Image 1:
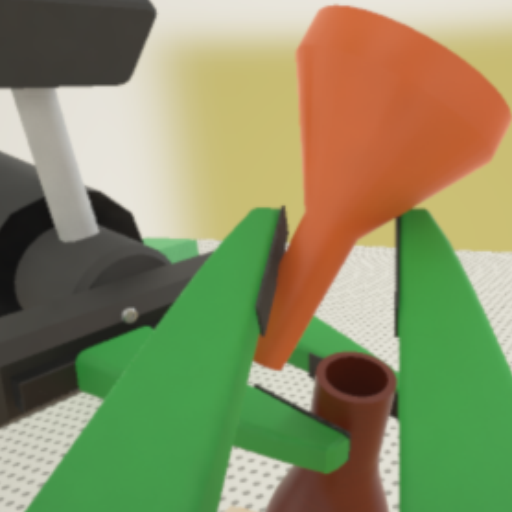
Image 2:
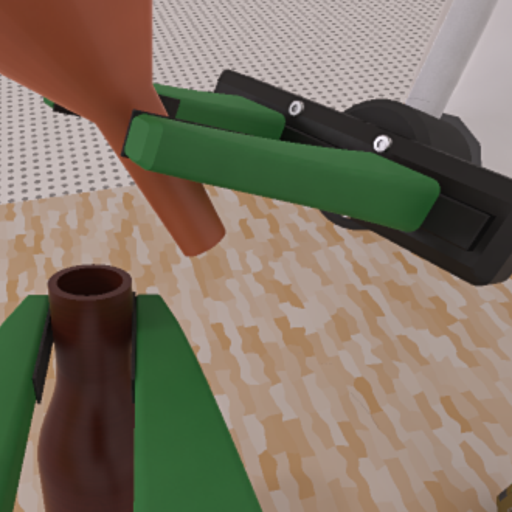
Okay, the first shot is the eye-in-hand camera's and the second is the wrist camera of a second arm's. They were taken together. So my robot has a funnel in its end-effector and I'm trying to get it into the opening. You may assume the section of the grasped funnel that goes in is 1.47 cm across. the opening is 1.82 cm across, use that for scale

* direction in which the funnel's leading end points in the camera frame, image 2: [0.52, 0.74, 0.43]
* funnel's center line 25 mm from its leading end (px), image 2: (151, 151)
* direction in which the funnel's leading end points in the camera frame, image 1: [-0.47, 0.88, -0.05]
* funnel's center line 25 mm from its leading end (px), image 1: (309, 267)
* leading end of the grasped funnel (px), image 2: (204, 242)
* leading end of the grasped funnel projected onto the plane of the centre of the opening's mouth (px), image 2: (201, 296)
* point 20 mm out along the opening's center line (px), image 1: (368, 316)
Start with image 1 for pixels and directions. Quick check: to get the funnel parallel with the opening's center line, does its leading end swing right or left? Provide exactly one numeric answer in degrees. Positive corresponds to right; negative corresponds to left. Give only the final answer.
19
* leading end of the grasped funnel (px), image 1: (260, 359)
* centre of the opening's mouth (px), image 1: (356, 375)
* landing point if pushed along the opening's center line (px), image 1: (254, 406)
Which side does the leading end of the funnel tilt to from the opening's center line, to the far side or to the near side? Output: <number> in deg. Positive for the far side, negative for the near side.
-26
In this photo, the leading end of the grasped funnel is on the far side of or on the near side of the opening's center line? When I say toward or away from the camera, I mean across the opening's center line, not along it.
near side
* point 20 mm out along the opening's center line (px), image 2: (85, 209)
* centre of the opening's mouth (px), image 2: (90, 280)
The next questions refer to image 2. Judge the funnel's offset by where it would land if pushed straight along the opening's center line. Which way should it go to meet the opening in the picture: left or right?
Left
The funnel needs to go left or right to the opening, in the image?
Left
